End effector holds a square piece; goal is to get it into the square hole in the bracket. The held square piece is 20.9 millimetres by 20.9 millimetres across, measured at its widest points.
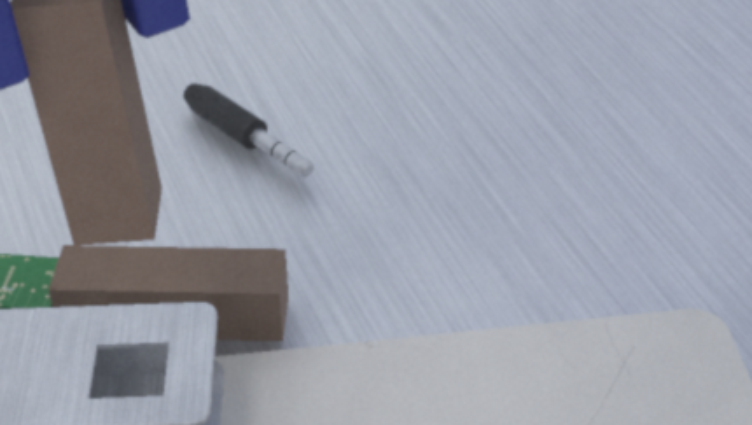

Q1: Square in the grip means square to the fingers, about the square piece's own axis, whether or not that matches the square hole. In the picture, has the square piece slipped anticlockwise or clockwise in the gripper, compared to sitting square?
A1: clockwise

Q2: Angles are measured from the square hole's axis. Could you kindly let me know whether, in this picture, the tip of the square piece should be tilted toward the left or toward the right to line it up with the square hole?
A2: The tip should be tilted toward the left.

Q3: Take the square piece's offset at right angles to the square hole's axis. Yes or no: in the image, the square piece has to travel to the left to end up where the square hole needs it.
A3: Yes

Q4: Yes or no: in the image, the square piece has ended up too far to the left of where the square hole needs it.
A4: No

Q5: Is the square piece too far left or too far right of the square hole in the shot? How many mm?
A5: Right, 4.0 mm
